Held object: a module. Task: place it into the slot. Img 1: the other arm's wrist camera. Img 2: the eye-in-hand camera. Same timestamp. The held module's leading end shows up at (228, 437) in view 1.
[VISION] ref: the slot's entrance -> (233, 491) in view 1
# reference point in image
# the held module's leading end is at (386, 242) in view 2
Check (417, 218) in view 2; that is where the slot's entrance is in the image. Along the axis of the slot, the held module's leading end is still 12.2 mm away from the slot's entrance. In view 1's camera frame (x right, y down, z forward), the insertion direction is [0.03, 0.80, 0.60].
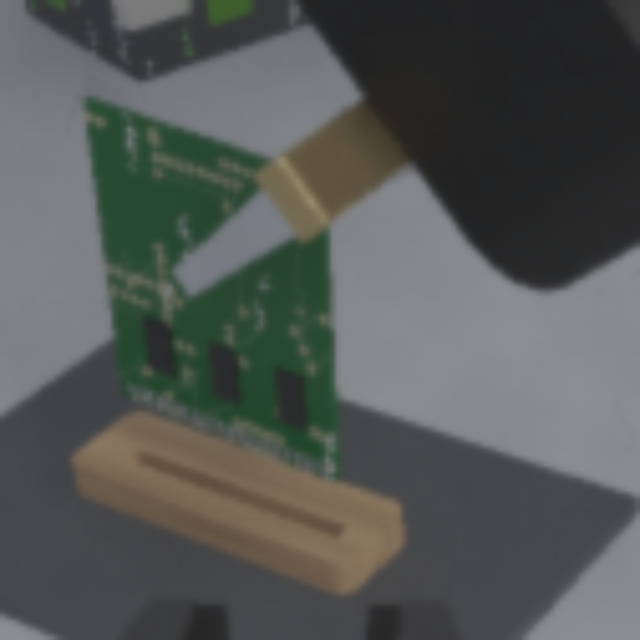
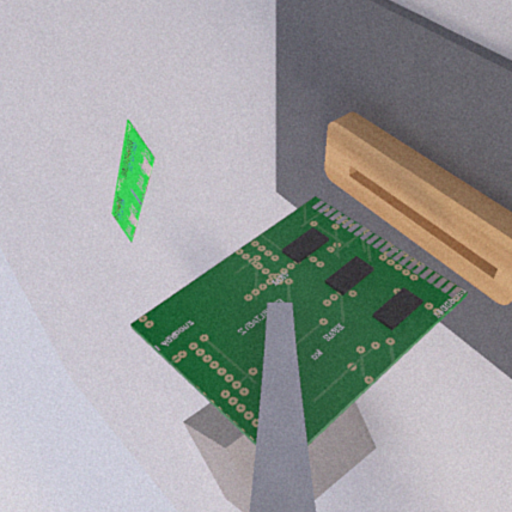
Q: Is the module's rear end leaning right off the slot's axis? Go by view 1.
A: yes

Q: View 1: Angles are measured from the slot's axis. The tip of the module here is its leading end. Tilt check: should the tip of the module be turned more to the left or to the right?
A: right

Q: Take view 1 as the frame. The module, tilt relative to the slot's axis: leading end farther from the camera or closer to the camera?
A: farther

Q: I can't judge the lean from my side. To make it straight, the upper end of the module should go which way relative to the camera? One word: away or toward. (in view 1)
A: away

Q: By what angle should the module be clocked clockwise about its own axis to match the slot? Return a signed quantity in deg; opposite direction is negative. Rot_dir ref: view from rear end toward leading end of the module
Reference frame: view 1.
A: +1

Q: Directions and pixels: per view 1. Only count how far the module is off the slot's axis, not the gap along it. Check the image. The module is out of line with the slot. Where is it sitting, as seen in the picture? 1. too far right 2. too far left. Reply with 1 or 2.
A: 1

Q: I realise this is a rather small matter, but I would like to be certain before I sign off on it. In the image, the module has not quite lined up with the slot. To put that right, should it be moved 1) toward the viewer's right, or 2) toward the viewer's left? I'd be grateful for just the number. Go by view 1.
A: 2
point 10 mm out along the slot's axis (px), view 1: (226, 446)
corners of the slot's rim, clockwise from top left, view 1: (124, 458), (137, 448), (348, 526), (336, 537)
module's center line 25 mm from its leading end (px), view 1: (217, 320)
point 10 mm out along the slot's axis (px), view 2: (389, 236)
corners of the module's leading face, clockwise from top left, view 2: (317, 196), (466, 290), (465, 295), (316, 201)
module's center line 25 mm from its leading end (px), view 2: (316, 298)
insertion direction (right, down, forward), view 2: [0.77, -0.50, 0.41]
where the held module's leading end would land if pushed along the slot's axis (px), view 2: (419, 220)
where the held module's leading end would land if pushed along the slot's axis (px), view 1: (237, 493)
